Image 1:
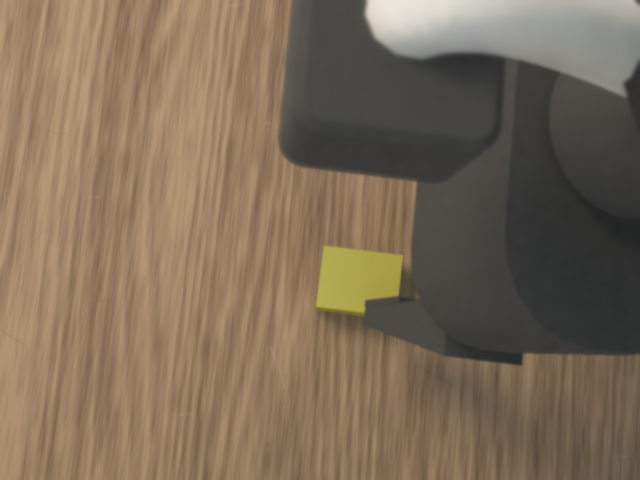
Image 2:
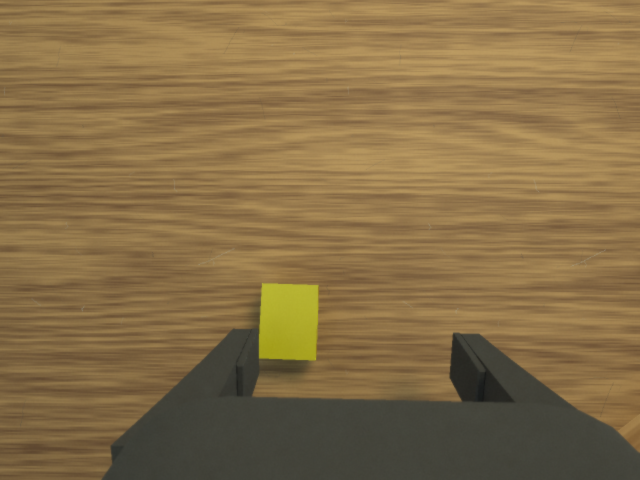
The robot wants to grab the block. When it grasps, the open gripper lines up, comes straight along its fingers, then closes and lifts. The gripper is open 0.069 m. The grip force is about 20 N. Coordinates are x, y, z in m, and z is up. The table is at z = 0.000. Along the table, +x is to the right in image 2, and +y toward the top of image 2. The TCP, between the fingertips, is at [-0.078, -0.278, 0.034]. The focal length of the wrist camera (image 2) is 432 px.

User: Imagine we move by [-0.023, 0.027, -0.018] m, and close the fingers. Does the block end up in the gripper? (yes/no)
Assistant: yes

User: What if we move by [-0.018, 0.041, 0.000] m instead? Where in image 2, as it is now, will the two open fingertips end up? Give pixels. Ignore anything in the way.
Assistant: [214, 239] and [398, 242]

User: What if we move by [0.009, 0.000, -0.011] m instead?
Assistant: [287, 347] and [466, 351]

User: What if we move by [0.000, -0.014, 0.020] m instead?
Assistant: [249, 405] and [472, 410]

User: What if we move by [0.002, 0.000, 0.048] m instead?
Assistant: [236, 371] and [512, 377]
